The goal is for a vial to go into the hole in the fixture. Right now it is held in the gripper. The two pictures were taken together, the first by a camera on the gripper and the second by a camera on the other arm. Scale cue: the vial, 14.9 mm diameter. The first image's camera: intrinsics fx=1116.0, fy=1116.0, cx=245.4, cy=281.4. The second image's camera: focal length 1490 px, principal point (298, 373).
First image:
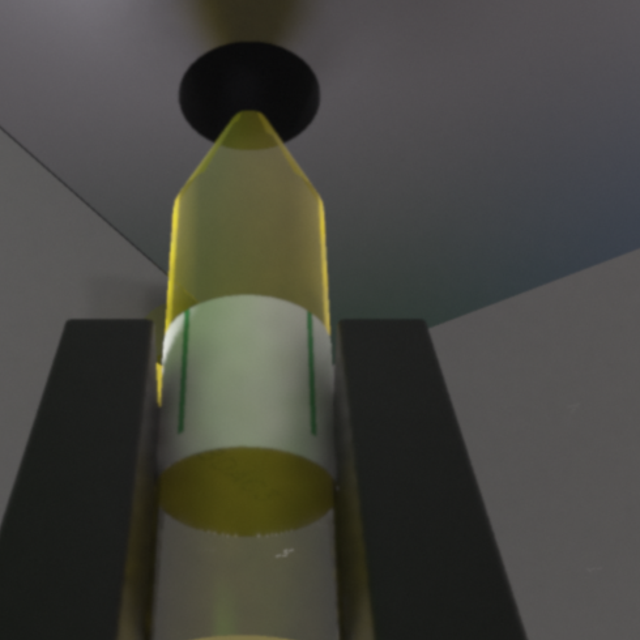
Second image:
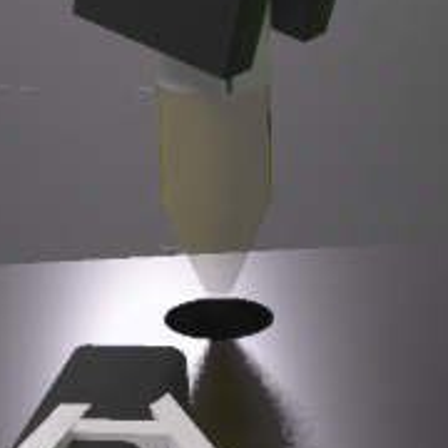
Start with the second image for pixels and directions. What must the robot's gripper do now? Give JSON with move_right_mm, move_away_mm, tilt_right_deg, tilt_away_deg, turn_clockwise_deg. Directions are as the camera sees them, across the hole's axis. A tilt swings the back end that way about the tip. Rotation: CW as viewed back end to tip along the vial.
{"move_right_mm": 0.0, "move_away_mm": 0.0, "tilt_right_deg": 0, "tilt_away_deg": 0, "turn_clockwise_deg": 0}
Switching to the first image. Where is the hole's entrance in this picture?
(249, 98)
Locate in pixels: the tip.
(249, 123)
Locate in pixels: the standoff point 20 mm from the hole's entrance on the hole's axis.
(249, 233)
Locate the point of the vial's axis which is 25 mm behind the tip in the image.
(247, 307)
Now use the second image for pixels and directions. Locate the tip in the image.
(218, 290)
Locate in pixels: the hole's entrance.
(218, 317)
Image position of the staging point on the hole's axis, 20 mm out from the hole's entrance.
(215, 181)
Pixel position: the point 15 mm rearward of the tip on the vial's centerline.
(216, 186)
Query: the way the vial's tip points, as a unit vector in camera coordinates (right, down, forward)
[0.00, 0.91, 0.42]
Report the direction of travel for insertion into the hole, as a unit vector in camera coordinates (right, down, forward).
[0.00, 0.90, 0.43]
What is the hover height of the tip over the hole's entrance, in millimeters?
4.2
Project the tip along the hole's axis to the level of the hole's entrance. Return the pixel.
(219, 317)
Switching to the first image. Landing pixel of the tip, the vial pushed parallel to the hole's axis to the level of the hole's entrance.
(249, 98)
